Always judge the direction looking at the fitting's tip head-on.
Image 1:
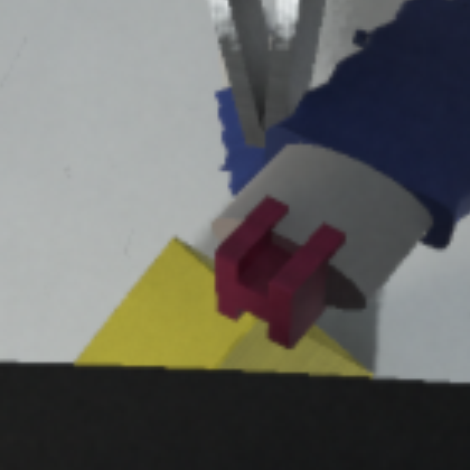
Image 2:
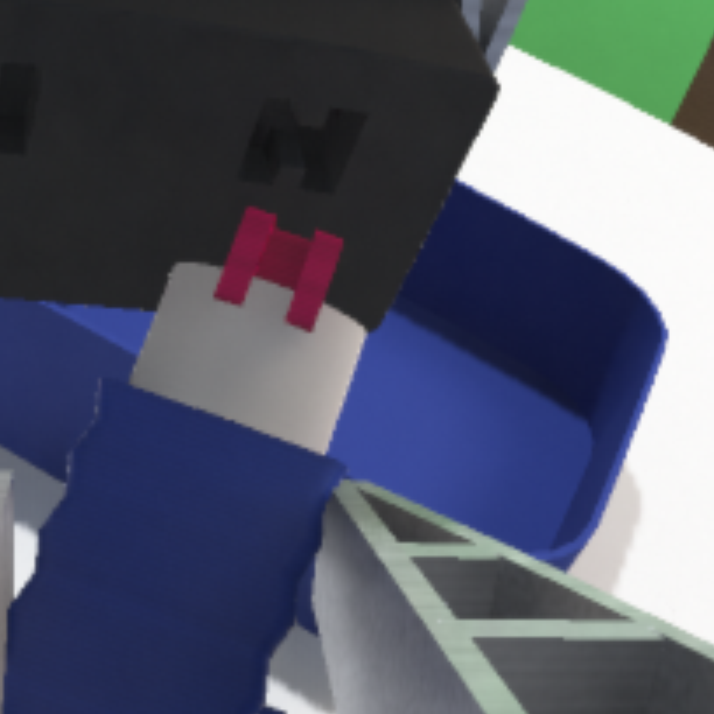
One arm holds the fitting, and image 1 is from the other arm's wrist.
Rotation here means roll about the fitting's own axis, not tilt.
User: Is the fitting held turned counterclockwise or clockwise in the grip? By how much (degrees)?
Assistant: 3° clockwise
